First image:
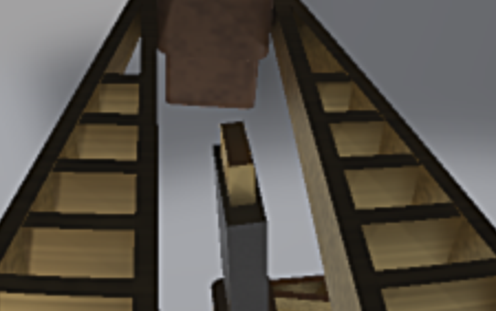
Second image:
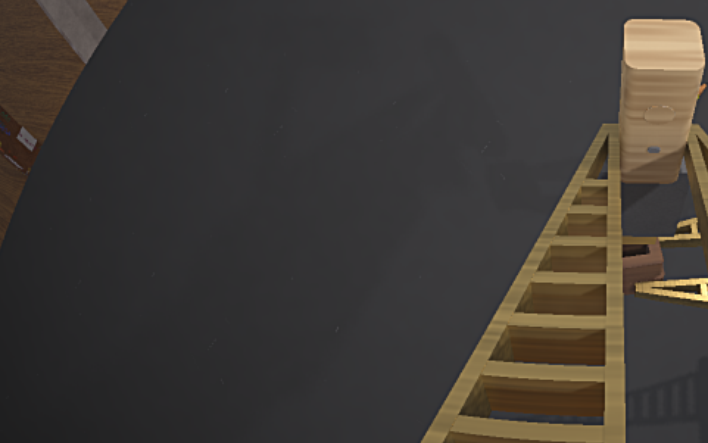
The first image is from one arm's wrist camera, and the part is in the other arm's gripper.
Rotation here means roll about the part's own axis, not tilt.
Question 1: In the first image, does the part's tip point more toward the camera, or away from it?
toward

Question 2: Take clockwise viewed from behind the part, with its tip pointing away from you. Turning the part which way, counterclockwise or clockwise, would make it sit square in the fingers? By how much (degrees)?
0°

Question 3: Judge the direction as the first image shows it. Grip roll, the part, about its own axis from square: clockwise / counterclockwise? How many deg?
0°
